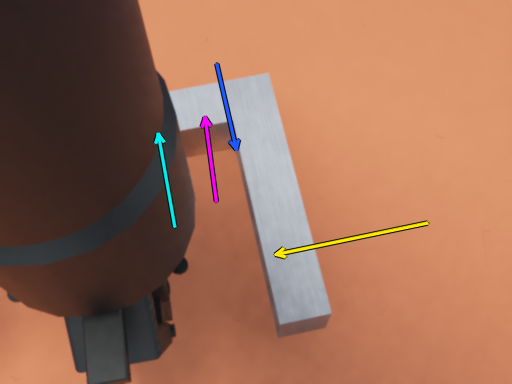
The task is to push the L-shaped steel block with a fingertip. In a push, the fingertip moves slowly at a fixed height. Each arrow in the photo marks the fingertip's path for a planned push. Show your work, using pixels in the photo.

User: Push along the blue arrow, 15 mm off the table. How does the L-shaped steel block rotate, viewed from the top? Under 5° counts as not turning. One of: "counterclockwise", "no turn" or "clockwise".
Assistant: Center of mass: [242, 177]
Path: [216, 64] to [236, 149]
The line of the push goes through the center of mass.
That leaves almost no lever to turn it.
Answer: no turn
